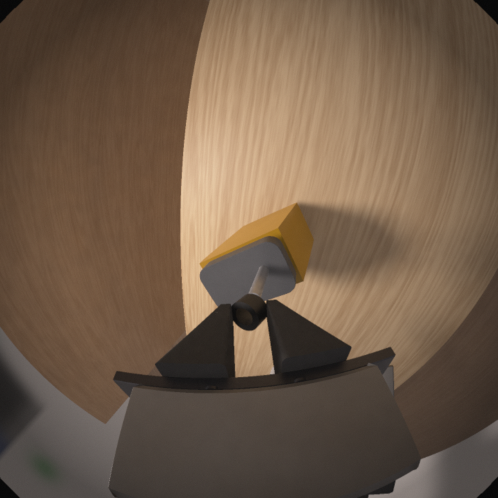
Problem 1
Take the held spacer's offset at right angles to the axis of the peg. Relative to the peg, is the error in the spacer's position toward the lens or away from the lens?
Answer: Toward the lens

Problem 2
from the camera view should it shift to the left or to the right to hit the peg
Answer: to the left

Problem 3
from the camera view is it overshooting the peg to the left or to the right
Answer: to the right

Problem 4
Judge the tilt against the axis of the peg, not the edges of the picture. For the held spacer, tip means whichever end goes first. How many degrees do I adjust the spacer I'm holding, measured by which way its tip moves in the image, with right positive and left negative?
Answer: -19°
